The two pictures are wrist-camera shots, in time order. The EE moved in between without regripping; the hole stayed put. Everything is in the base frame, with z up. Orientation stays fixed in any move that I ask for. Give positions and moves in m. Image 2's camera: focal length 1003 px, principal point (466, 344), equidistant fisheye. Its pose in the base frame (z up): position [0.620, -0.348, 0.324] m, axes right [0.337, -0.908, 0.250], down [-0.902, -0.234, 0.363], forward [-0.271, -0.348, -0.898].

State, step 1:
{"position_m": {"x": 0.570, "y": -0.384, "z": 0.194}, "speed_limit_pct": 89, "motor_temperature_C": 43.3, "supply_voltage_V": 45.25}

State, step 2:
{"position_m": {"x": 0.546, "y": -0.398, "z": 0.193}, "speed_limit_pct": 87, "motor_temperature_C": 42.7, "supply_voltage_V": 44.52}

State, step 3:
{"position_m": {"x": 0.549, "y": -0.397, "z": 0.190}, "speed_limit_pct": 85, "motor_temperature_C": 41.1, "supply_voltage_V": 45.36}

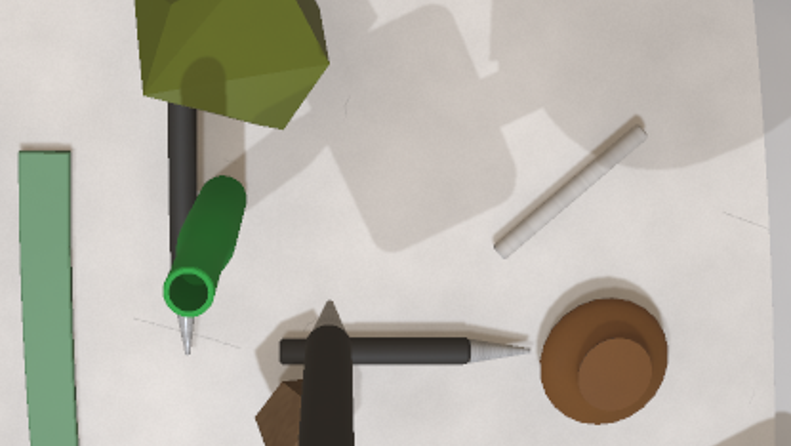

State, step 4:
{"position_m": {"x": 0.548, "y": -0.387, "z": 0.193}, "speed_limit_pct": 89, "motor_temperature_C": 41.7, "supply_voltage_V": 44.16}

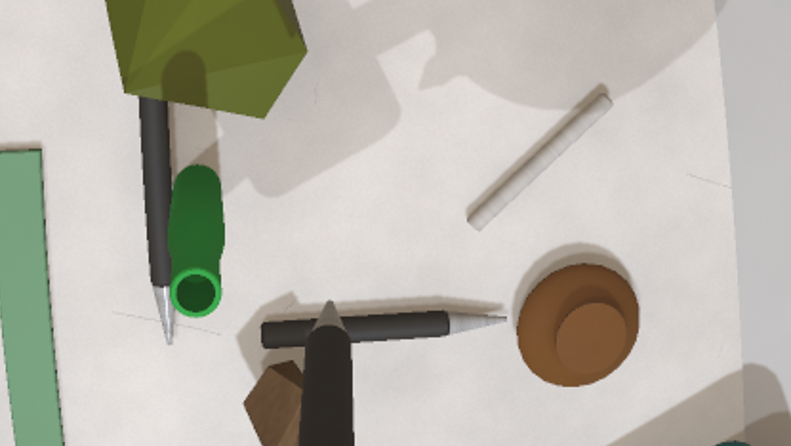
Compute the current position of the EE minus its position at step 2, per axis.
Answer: {"x": 0.002, "y": 0.011, "z": 0.000}
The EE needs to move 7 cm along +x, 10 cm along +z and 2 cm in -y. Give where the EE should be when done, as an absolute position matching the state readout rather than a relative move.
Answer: {"x": 0.618, "y": -0.407, "z": 0.293}
